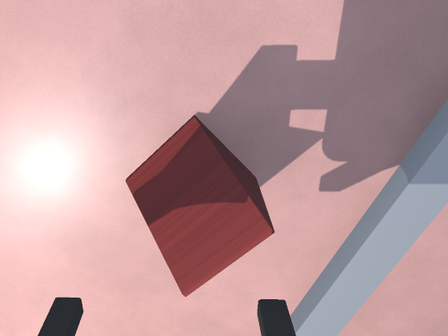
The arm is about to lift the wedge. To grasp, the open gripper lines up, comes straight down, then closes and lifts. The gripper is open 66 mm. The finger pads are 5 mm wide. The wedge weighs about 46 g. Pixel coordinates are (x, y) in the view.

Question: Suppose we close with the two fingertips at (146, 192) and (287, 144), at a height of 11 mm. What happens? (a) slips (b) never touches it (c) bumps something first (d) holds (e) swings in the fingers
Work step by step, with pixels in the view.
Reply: Way in: a finger hits the wedge at (147, 203).
Answer: c
